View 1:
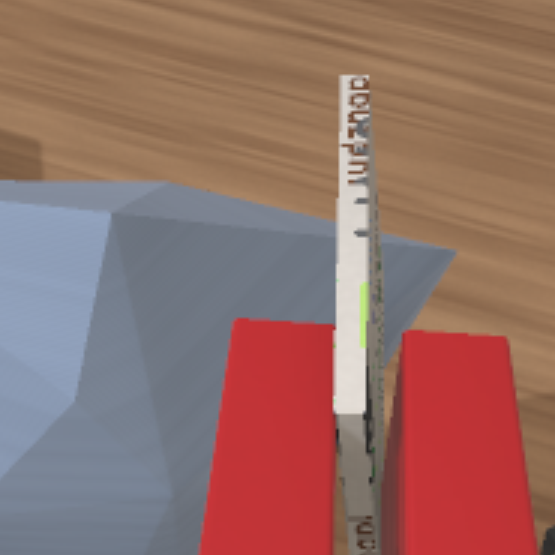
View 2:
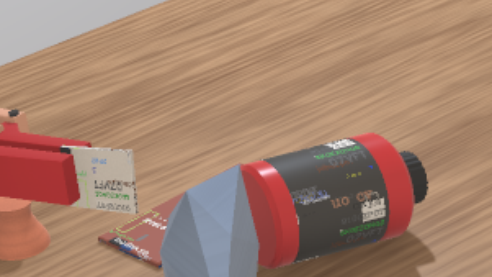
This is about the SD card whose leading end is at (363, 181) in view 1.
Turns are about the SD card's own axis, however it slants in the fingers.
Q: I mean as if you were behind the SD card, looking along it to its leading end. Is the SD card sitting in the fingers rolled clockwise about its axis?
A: no
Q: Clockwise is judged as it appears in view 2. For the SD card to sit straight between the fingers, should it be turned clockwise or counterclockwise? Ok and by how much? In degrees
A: counterclockwise, 8°
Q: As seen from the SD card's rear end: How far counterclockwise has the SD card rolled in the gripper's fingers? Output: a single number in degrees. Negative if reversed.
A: 8
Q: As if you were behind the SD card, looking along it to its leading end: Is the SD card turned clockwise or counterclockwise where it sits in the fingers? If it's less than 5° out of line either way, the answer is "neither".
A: counterclockwise
